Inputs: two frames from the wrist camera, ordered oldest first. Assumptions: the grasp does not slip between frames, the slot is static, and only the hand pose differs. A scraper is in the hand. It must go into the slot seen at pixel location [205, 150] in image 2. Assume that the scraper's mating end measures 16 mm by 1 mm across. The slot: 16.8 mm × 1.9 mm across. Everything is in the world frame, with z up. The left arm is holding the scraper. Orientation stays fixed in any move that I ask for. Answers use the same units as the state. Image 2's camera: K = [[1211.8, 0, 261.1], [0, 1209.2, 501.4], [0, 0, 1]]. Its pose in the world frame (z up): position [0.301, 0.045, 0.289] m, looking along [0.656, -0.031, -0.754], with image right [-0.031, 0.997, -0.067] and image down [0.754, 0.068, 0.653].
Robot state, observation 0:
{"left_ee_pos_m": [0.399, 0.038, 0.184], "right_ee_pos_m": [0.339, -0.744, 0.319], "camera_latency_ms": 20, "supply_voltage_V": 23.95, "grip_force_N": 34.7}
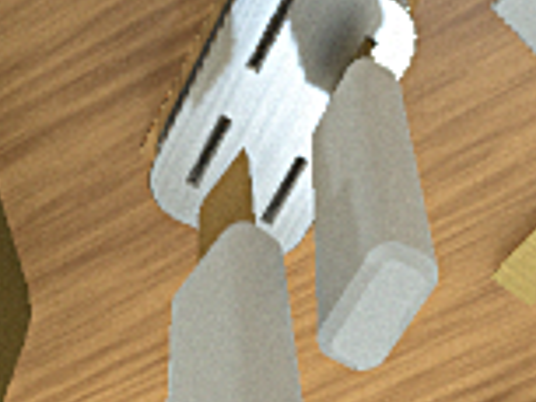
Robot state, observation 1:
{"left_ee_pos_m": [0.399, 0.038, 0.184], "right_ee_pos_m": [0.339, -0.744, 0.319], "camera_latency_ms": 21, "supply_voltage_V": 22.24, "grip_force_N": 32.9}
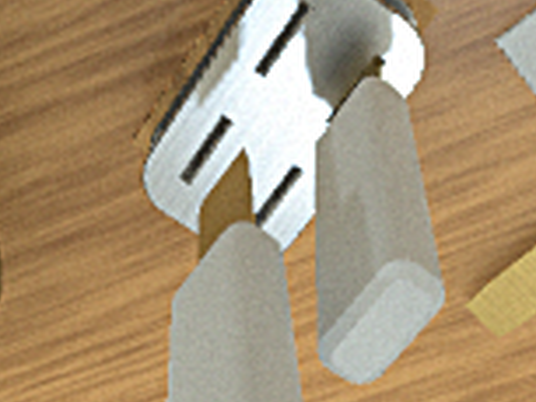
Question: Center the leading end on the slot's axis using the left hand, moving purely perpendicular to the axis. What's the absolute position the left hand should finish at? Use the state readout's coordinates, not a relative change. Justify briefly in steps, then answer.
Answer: Now at [0.399, 0.038, 0.184]
Move by [0.006, -0.005, 0.001]
x: 0.399 + 0.006 = 0.405
y: 0.038 - 0.005 = 0.033
z: 0.184 + 0.001 = 0.185
Answer: [0.405, 0.033, 0.185]

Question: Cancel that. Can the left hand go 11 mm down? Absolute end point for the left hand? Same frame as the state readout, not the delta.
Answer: [0.399, 0.038, 0.173]
